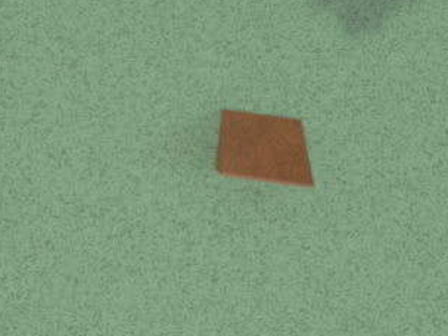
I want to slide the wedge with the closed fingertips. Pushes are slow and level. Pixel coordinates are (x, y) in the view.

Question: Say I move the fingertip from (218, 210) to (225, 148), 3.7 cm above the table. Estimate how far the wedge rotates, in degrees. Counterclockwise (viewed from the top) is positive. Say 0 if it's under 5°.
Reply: -39
